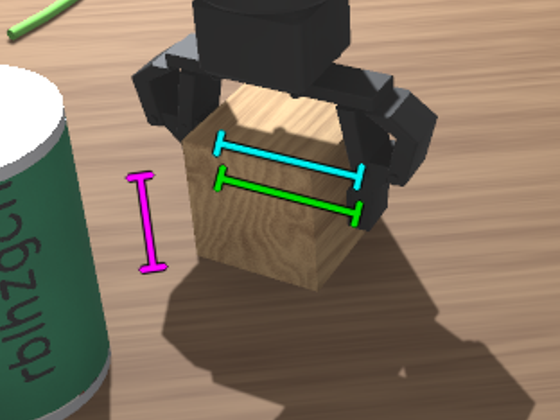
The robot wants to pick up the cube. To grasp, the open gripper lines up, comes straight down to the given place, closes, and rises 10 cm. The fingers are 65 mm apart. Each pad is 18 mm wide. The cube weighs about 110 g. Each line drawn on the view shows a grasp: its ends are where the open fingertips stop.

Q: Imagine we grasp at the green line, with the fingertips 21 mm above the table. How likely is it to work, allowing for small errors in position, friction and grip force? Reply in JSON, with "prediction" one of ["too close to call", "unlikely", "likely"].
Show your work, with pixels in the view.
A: Open fingertips: (220, 178) and (357, 213)
Way in: clear.
The fingers overlap it by 37 mm from their tips.
Width at the pads: 57 mm
Once gripped, the pads press on it head-on.
Weight: about 110 g
Center of mass: (285, 179), 1 mm horizontally from the middle of where it's gripped
The pads can hold that.
Answer: {"prediction": "likely"}
